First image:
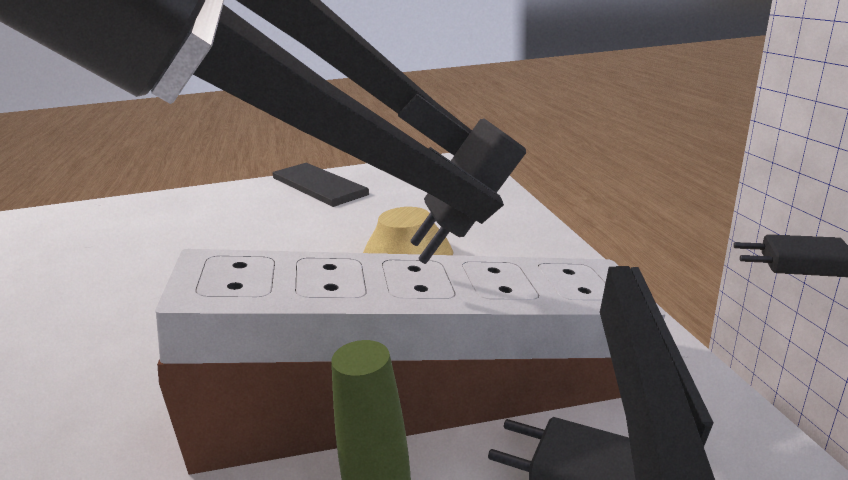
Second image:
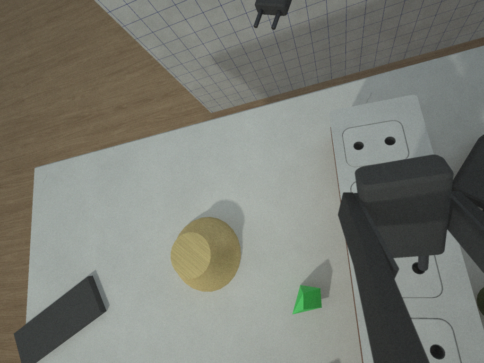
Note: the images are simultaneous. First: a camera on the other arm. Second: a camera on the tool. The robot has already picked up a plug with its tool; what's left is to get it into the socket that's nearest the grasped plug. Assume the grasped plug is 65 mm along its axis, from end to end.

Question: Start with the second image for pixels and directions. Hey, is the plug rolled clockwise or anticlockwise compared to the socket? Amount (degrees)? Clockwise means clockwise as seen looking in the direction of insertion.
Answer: anticlockwise, 2°
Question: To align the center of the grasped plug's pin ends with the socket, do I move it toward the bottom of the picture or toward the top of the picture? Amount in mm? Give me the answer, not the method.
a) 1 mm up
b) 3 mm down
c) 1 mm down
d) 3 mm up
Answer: a
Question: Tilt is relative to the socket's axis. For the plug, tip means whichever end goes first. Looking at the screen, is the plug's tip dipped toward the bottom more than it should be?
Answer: Yes
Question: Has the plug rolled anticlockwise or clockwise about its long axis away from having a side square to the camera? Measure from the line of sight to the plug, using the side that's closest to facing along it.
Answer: anticlockwise
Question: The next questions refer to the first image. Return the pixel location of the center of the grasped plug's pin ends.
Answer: [417, 252]
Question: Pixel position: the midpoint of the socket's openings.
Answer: [417, 278]
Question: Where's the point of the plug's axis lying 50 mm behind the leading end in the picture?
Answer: [483, 161]
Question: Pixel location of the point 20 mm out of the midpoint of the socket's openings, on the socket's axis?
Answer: [422, 238]
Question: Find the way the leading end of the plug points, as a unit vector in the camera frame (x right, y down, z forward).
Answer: [-0.57, 0.79, 0.22]
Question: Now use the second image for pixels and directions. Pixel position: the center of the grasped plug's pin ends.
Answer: [401, 269]
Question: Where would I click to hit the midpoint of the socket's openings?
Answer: [399, 268]
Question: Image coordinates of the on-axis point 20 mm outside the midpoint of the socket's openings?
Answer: [405, 265]
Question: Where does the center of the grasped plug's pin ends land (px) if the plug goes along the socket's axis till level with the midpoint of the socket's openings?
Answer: [398, 271]
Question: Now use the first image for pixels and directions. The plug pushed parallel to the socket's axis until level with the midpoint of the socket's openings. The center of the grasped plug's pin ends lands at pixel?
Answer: [414, 277]
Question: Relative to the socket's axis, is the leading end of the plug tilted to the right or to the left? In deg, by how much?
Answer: left, 28°
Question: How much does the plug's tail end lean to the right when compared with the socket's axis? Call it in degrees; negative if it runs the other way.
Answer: 28
